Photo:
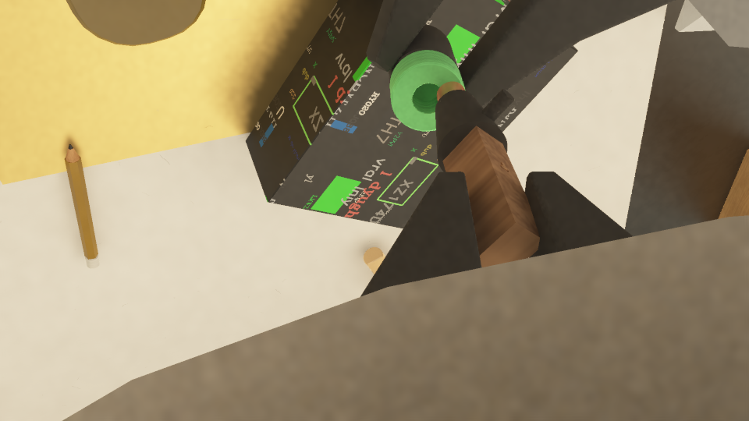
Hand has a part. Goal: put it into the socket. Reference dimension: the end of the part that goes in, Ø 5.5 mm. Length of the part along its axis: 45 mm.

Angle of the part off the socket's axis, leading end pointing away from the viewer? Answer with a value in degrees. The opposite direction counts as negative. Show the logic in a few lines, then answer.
If it were straight, the part would be seen about 25° from end-on
It's seen about 30° from end-on
Its tail end leans 30 - 25 = 5° away from the viewer, so its leading end points toward the viewer
So: -5
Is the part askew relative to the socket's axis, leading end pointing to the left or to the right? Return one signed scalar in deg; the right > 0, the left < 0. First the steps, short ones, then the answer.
Leading end at [450, 93]
30 mm back along its center line: [484, 185]
If it were straight, that would be at [473, 175]
The difference has a component of 9.2 px to the right
At about 6.69 px/mm, that's 9.2 / 6.69 = 1.4 mm
Its tail end leans asin(1.4 / 30) = 3° that way, so its leading end points to the left
So: -3
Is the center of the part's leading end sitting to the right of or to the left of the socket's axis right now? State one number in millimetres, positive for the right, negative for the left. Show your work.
Leading end at [450, 93], socket at [428, 98]
Gap along the axis ≈ 0.4 mm
Pushed straight in, it lands at [450, 93]
Its miss has a component of 22.8 px to the right
Scale that way ≈ 5.27 px/mm
Offset = 22.8 / 5.27 = 4.3 mm
So: 4.3
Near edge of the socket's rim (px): [424, 84]
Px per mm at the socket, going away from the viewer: 4.8
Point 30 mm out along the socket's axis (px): [444, 180]
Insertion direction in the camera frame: [-0.01, -0.57, 0.82]
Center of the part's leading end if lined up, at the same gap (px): [428, 99]
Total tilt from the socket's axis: 5°
